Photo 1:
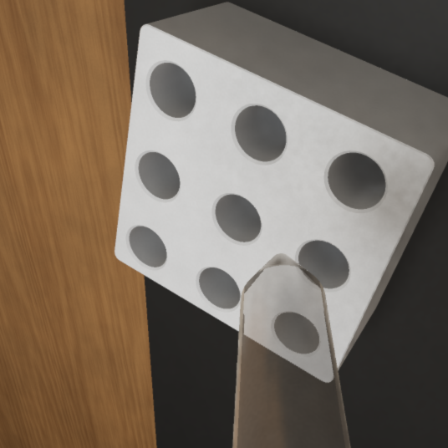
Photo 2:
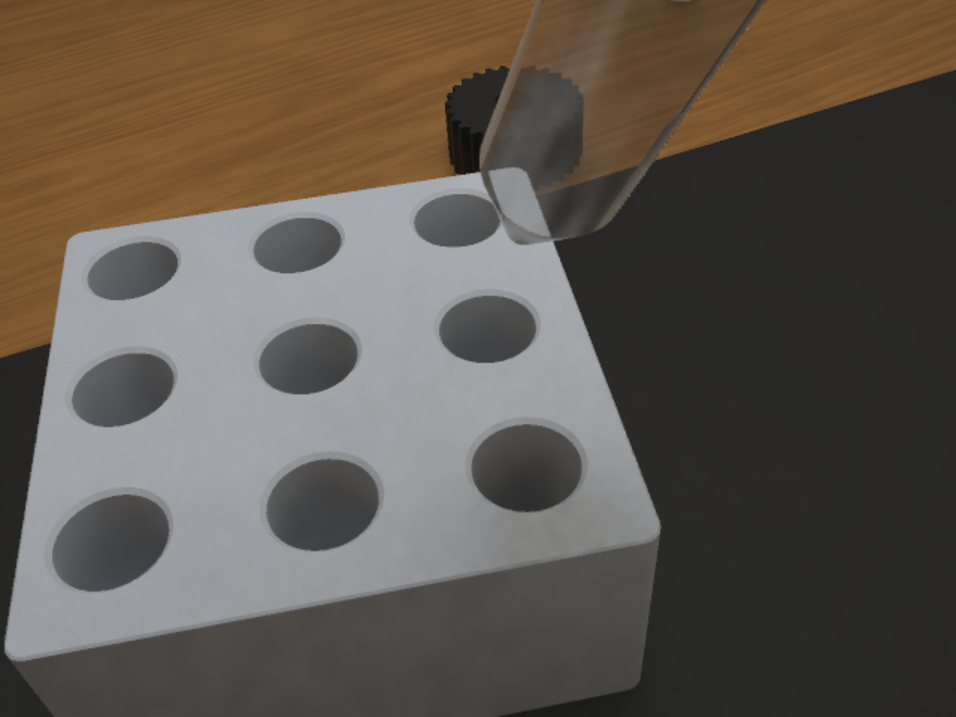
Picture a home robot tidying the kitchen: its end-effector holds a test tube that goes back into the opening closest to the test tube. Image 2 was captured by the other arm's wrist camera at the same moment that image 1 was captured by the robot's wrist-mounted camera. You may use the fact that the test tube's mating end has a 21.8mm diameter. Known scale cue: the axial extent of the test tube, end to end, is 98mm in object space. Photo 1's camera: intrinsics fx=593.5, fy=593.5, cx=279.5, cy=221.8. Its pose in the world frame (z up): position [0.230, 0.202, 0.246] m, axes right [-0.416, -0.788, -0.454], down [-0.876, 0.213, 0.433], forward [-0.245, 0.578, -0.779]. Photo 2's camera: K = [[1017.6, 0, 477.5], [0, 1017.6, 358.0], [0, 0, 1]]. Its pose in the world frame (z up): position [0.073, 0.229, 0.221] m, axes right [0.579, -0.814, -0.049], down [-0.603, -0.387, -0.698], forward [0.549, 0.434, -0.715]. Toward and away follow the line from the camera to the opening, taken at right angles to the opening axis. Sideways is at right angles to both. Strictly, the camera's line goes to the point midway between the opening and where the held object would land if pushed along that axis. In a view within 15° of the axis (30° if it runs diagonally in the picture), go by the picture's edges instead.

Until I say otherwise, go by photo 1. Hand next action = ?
Swing the test tube's rear end 22 degrees to the left and 19 degrees away from the viewer, pivoting on its tip. Then slide it straight in.
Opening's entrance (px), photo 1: (355, 182)
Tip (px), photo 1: (281, 261)
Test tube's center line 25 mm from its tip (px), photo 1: (283, 314)
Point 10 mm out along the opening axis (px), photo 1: (344, 193)
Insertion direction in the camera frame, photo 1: [0.45, -0.43, 0.78]
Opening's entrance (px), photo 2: (526, 463)
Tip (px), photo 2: (522, 229)
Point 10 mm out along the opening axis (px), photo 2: (525, 431)
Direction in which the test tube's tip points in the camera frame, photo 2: [-0.19, 0.32, 0.93]
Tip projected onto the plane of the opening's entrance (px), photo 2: (527, 462)
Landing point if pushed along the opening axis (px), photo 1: (355, 182)
